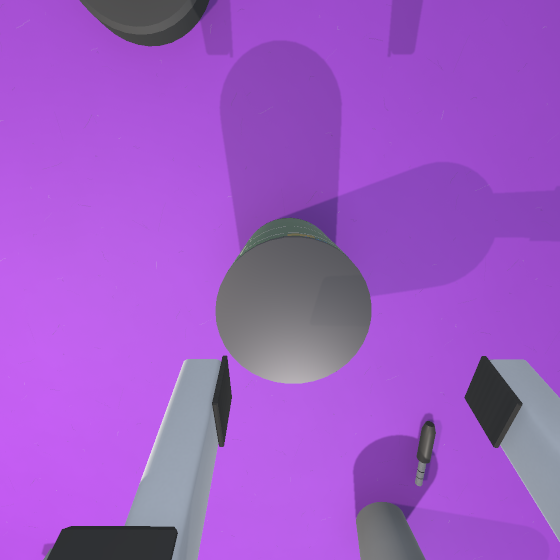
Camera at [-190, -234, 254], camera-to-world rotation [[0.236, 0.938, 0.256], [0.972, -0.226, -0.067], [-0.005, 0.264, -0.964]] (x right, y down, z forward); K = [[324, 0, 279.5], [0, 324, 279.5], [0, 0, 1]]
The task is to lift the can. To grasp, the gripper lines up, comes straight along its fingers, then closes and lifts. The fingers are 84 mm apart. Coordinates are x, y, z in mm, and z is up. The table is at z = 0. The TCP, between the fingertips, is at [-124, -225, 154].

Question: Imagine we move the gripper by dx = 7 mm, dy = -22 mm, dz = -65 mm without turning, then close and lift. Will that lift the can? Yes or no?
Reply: Yes

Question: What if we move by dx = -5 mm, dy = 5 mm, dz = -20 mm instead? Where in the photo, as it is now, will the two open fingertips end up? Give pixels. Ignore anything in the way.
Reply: [245, 335] and [454, 335]

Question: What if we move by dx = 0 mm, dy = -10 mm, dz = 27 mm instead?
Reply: [177, 440] and [489, 440]

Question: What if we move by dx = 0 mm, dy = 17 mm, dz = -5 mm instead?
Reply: [277, 359] and [511, 359]

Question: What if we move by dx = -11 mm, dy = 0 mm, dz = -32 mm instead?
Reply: [234, 315] and [428, 315]
